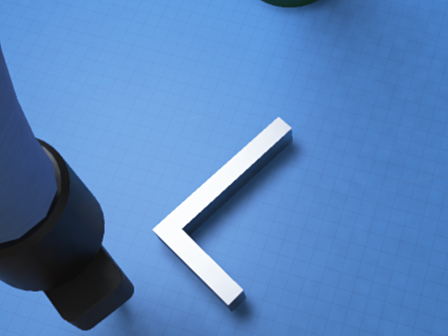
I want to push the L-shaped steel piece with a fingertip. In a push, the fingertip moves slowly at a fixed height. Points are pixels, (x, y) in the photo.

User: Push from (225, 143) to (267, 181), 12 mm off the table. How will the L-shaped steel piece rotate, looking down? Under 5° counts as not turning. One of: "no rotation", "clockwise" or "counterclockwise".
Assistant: clockwise
